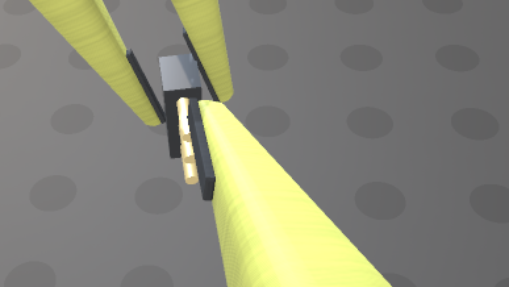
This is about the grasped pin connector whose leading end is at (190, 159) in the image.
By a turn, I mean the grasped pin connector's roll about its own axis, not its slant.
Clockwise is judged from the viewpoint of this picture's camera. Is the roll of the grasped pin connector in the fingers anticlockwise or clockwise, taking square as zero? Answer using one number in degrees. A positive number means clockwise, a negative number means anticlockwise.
19

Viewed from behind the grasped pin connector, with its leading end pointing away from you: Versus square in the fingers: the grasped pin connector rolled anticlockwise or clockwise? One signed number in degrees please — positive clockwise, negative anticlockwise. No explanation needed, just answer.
-19

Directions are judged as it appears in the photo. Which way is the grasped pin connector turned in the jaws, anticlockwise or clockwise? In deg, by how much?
Clockwise, 19°
